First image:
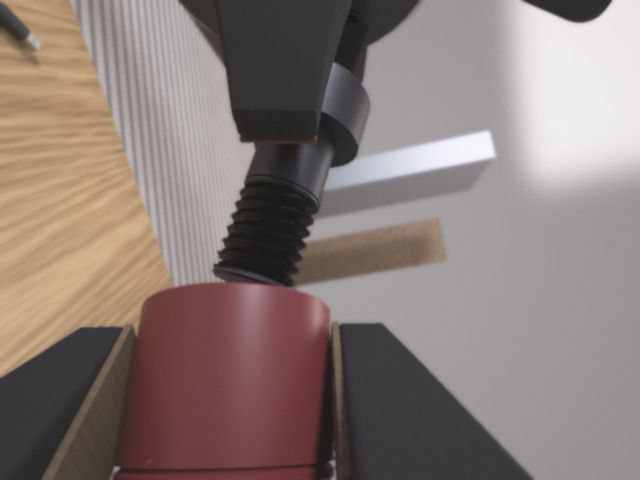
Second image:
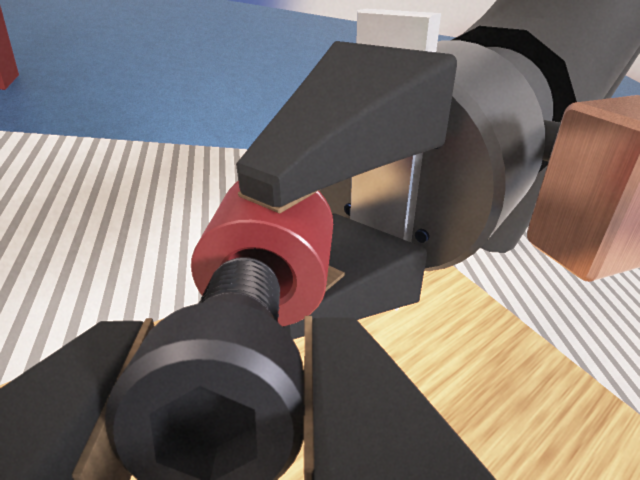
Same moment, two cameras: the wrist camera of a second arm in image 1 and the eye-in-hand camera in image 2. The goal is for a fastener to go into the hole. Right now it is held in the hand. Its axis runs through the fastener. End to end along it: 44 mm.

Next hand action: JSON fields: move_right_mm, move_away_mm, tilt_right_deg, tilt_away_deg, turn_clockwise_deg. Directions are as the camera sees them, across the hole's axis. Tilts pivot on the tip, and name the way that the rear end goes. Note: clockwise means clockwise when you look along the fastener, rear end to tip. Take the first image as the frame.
{"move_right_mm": -1.8, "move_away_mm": -1.3, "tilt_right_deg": -15, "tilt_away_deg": 12, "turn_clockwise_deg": 0}
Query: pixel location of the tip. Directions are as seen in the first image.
(250,285)
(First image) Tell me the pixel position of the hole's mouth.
(239,311)
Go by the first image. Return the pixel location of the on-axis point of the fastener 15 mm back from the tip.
(275,213)
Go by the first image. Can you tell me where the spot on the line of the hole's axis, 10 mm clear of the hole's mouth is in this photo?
(242,259)
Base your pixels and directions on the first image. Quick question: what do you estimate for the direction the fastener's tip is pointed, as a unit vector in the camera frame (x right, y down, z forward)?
[-0.27, 0.92, -0.28]
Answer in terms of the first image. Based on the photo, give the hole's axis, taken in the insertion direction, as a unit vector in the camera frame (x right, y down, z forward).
[0.02, 0.90, -0.43]
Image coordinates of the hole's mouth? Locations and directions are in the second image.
(257,279)
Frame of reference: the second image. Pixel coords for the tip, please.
(244,289)
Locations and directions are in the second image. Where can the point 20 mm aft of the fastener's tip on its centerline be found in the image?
(232,334)
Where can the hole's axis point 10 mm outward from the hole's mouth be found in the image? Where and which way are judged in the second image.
(248,308)
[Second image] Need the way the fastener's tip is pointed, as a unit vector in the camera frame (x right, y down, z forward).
[-0.06, -0.29, 0.95]
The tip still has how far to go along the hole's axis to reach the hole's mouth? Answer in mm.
5 mm
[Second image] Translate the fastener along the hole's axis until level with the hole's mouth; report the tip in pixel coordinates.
(250,274)
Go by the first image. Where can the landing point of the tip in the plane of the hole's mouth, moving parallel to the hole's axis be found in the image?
(249,314)
